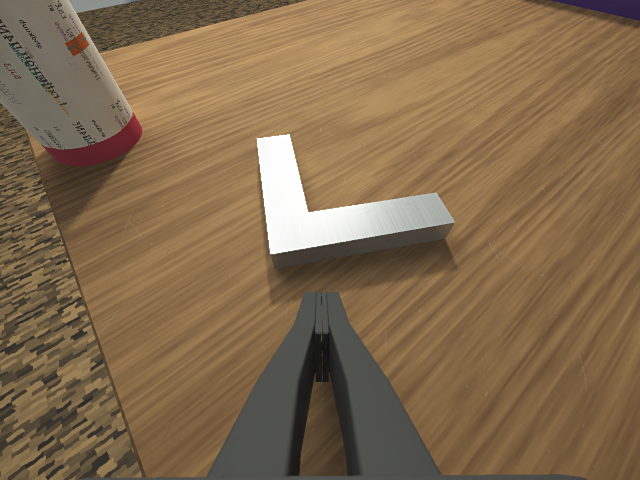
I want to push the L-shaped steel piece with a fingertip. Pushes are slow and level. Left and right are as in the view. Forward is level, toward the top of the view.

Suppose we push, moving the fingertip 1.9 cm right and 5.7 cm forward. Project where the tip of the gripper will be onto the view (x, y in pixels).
(352, 218)

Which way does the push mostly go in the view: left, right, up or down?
up

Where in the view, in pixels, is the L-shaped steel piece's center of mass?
(322, 206)

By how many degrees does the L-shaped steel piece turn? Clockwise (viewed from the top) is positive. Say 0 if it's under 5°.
-12
